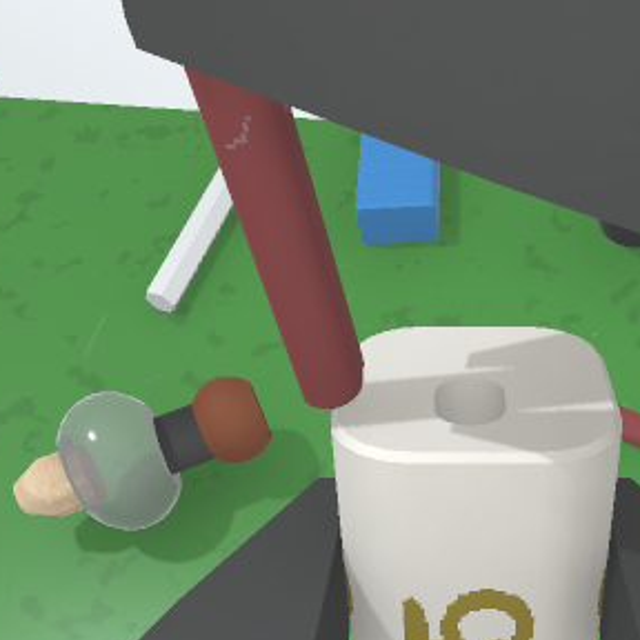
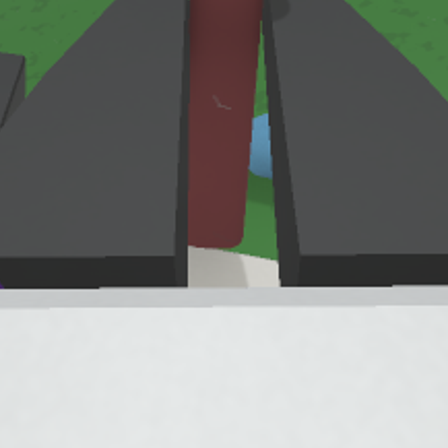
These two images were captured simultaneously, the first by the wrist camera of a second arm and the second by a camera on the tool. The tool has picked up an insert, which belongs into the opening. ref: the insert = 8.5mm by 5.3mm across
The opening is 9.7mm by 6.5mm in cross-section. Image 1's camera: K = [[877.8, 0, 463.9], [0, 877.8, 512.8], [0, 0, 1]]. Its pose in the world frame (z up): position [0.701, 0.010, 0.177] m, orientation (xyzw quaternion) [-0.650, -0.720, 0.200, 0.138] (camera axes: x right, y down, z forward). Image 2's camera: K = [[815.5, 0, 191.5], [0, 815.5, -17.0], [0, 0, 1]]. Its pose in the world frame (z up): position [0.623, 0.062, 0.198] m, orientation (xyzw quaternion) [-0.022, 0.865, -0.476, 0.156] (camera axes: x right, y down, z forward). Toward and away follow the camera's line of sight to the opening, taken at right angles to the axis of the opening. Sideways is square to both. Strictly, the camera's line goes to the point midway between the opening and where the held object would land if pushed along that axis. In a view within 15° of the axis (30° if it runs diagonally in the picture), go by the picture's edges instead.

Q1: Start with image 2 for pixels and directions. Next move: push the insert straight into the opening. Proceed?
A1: Not yet. Swing the insert's tail end 13° right and 5° toward the camera, pivoting on its leading end. Shift the insert 5.0 mm right and 10.9 mm toward the camera. Then guide it straight in.
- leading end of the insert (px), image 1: [335, 382]
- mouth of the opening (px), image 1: [469, 400]
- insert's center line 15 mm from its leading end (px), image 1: [285, 226]
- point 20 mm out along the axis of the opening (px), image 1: [470, 172]
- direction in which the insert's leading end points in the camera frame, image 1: [0.15, 0.69, 0.71]
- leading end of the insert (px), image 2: [212, 236]
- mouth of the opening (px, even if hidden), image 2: [215, 330]
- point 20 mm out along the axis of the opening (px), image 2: [258, 233]
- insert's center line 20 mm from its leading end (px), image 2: [219, 116]
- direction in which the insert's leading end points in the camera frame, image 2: [-0.04, 0.89, 0.45]
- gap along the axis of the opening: 2.6 mm
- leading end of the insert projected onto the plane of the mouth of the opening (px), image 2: [207, 247]
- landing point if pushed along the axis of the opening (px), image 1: [337, 407]
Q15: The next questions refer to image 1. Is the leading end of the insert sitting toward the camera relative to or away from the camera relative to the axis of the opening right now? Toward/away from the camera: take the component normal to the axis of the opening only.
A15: toward
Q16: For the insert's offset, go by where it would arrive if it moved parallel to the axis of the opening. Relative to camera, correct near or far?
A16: Far
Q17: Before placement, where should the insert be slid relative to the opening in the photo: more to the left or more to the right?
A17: It should be slid more to the right.
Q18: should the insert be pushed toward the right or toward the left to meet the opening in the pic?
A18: toward the right
